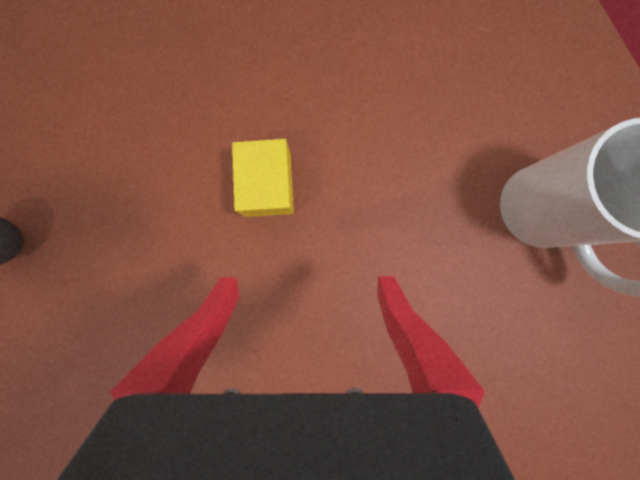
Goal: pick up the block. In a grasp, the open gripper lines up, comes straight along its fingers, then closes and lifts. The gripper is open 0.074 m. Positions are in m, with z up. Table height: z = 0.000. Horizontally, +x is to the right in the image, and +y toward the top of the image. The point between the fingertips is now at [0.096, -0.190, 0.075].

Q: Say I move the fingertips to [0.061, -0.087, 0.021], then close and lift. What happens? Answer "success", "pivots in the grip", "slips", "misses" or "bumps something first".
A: success

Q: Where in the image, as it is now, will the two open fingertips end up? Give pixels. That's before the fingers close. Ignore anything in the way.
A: [215, 142] and [314, 141]

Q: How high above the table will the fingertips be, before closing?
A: 0.021 m

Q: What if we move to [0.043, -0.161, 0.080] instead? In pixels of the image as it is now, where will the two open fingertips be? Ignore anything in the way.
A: [135, 231] and [276, 230]

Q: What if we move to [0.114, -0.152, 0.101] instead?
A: [259, 207] and [426, 205]
